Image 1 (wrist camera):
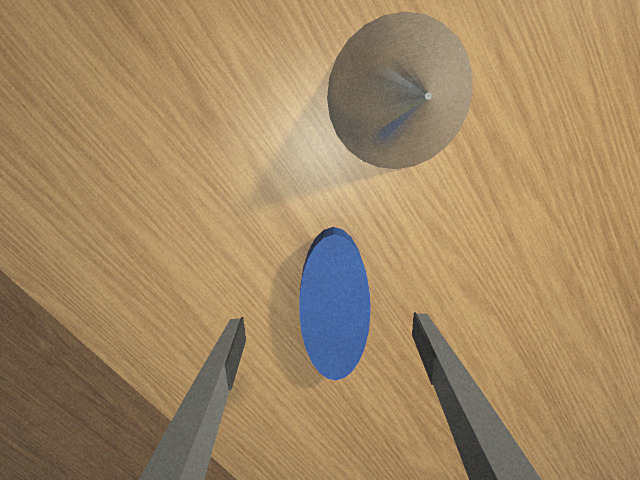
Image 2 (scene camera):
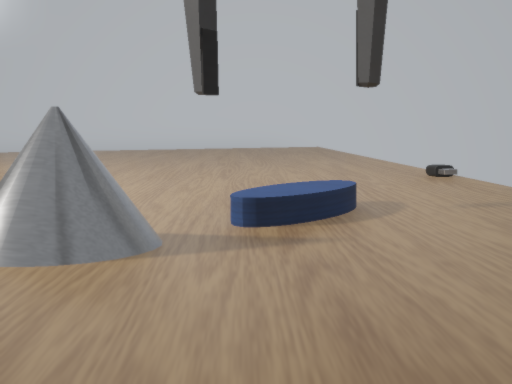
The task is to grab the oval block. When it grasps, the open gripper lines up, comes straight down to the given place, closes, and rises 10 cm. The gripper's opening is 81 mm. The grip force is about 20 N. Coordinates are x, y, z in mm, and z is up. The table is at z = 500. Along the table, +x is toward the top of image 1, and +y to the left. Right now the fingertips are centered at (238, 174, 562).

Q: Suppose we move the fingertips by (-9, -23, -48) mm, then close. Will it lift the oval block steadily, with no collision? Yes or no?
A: No

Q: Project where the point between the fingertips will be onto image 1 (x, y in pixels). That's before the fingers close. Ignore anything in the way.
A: (363, 292)

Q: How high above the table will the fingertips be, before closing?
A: 13 mm
